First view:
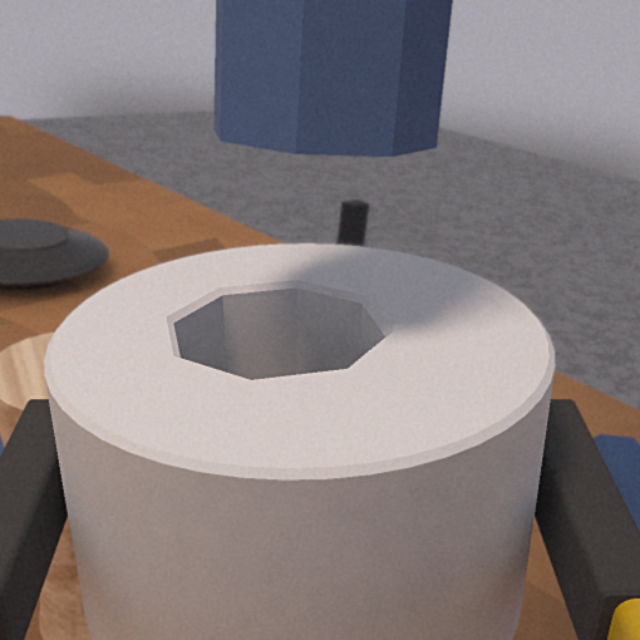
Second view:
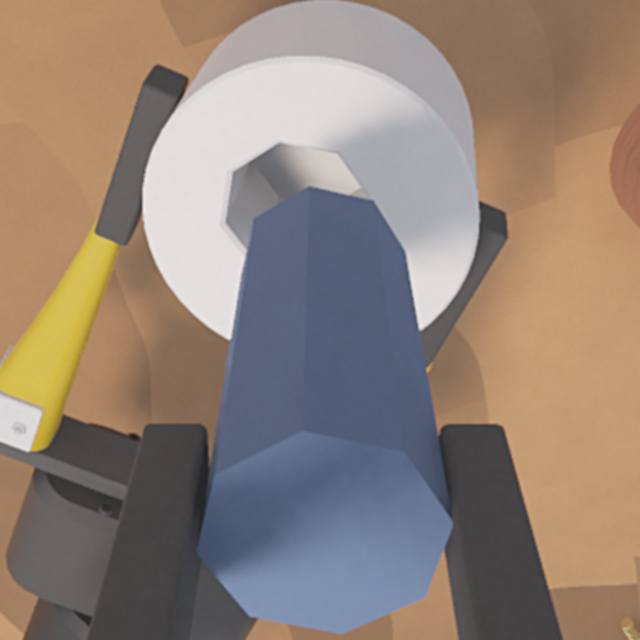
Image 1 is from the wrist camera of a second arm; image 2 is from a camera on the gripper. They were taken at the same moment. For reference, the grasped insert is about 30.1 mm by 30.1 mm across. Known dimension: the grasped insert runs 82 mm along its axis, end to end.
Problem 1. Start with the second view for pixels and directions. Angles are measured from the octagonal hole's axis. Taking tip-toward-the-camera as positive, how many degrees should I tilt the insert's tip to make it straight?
4.5 degrees

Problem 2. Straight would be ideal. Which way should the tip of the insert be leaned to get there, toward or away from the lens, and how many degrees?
Toward the lens, 4.5°

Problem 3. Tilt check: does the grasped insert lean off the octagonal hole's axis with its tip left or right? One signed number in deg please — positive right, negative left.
-4.7

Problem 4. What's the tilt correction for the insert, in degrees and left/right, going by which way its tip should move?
4.7° right

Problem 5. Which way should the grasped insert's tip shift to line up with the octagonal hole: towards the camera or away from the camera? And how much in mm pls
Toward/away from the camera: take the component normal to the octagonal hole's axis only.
Away, 4.0 mm

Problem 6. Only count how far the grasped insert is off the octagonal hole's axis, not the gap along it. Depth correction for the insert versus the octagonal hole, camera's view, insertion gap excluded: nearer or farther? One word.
farther
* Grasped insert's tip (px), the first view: [322, 138]
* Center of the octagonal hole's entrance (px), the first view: [277, 324]
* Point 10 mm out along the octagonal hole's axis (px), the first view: [275, 262]
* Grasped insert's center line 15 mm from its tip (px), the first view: [329, 26]
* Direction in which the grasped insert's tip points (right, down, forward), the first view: [-0.05, 0.93, 0.36]
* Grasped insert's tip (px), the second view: [322, 263]
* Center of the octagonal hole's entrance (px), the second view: [295, 213]
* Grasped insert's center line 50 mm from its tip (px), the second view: [322, 402]
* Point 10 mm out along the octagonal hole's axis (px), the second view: [290, 233]
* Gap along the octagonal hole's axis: 26.8 mm
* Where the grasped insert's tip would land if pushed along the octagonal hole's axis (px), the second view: [334, 205]
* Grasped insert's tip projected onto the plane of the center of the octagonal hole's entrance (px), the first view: [322, 308]

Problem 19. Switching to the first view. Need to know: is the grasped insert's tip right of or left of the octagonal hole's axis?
Right

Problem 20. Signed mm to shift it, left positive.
7.0 mm
